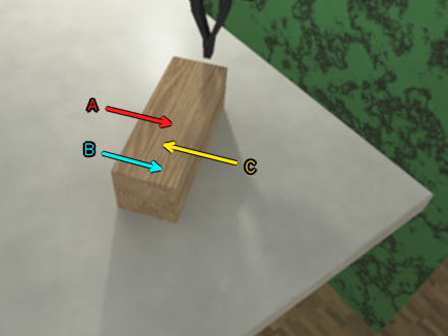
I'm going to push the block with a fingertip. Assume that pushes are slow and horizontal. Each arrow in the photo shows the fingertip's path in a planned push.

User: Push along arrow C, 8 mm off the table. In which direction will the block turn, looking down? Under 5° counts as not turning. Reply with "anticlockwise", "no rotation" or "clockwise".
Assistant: no rotation
